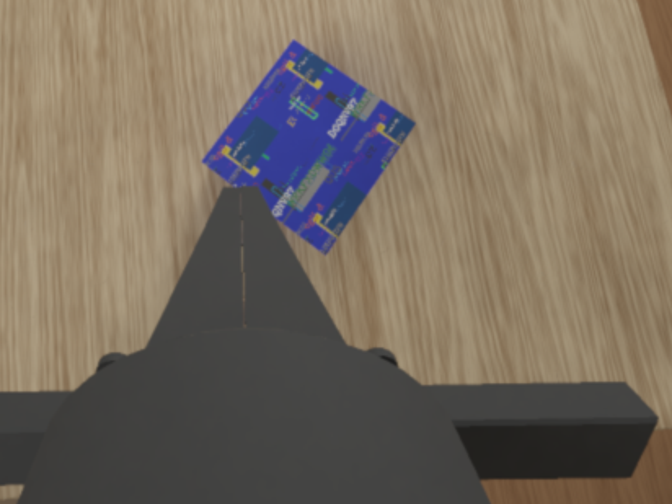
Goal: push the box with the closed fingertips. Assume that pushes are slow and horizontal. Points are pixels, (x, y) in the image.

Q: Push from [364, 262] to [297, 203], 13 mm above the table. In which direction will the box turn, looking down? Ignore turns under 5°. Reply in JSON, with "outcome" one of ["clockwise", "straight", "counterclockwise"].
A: {"outcome": "clockwise"}
